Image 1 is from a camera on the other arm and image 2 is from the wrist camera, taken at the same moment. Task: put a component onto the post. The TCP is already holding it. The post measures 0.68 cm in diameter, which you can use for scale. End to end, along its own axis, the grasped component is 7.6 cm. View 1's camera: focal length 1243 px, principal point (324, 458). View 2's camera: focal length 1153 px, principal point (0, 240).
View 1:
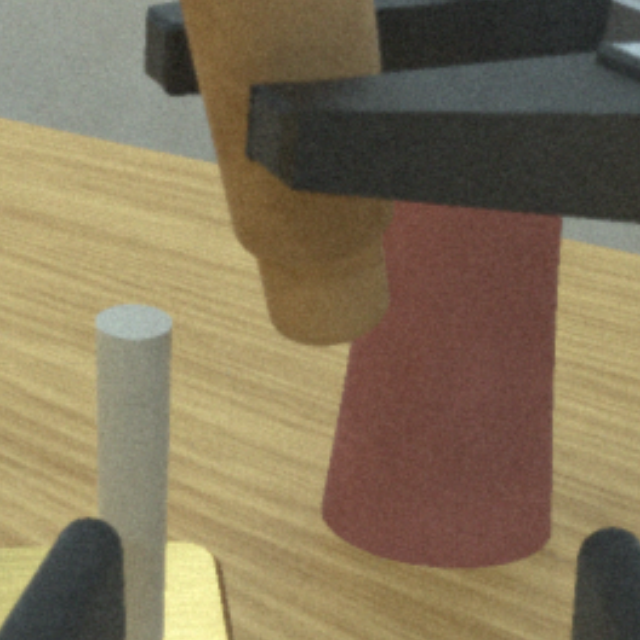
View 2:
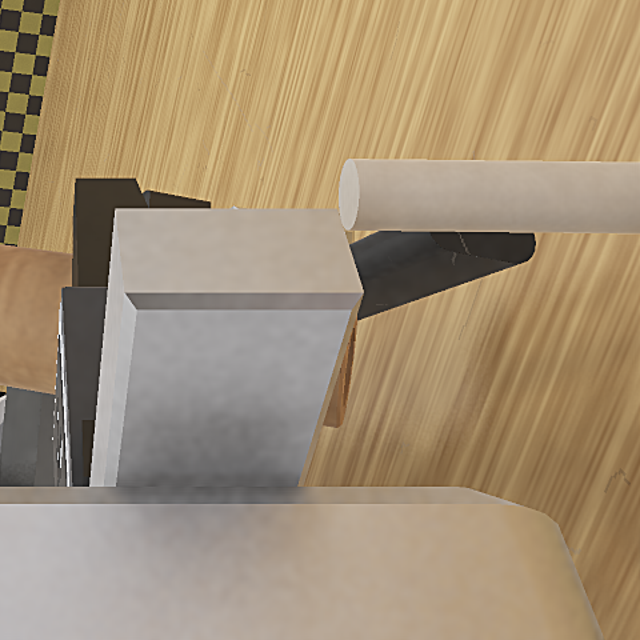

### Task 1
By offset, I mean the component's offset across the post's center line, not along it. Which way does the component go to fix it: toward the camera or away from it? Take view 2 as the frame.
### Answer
Away from the camera, 7.2 mm.
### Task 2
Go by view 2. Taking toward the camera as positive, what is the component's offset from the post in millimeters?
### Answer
7.2 mm
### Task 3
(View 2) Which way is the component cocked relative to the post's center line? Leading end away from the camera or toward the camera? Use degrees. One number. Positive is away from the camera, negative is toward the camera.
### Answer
-20.2
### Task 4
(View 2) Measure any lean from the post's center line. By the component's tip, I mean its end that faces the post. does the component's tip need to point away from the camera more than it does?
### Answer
yes
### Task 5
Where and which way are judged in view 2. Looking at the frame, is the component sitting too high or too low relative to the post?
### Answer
Too low
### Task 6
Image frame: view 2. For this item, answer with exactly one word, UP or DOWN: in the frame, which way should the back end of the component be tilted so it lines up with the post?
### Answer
DOWN
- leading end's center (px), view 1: (328, 305)
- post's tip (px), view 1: (134, 321)
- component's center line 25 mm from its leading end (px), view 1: (288, 64)
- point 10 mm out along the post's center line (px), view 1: (134, 216)
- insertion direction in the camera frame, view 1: [-0.09, 0.84, 0.54]
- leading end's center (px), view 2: (349, 367)
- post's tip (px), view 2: (348, 194)
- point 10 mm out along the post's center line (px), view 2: (243, 193)
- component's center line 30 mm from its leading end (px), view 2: (33, 319)
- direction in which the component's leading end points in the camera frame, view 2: [0.93, 0.12, -0.36]
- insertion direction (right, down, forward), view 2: [1.00, 0.01, -0.01]
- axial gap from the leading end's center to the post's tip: 2.0 mm
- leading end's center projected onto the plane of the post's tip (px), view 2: (371, 367)
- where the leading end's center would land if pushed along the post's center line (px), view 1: (326, 325)
